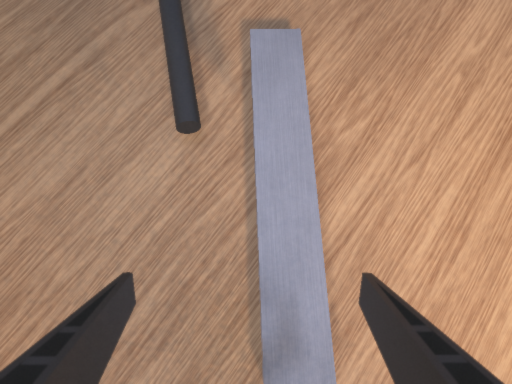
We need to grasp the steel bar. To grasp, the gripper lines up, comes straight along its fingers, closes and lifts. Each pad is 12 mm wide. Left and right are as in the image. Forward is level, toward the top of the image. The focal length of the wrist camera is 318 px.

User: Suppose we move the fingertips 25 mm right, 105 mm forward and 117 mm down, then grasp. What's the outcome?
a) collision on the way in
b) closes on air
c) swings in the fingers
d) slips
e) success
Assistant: c

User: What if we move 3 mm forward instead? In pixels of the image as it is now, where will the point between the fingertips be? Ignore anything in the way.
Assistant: [248, 280]

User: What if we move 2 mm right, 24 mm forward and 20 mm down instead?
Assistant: [253, 226]

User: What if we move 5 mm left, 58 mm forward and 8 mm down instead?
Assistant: [236, 137]

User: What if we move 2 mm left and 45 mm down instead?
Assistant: [243, 290]
